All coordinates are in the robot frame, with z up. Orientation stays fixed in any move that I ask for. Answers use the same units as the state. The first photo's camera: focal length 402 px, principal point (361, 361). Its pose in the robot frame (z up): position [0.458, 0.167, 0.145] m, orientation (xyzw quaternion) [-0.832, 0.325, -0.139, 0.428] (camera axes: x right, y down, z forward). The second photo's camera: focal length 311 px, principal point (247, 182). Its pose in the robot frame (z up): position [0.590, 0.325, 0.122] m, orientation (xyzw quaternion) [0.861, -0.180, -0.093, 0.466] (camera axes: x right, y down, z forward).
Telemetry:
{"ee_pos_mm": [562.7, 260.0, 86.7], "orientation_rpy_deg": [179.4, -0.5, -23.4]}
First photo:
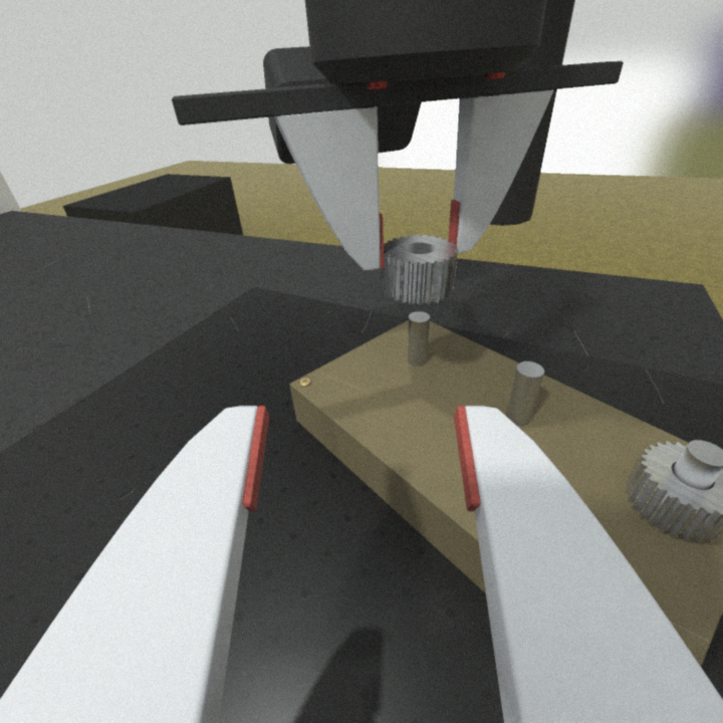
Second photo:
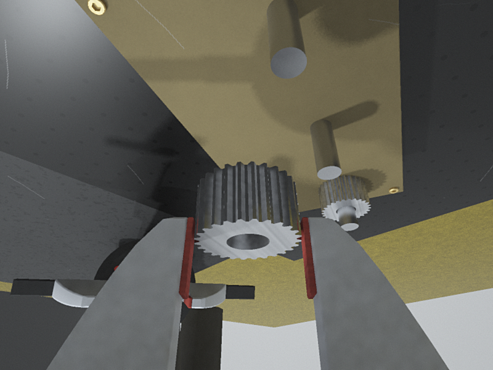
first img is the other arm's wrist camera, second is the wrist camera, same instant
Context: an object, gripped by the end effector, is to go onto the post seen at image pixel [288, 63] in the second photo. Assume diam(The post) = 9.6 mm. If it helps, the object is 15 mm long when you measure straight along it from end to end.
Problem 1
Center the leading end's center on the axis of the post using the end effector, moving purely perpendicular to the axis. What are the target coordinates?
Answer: [581.4, 274.5, 86.7]
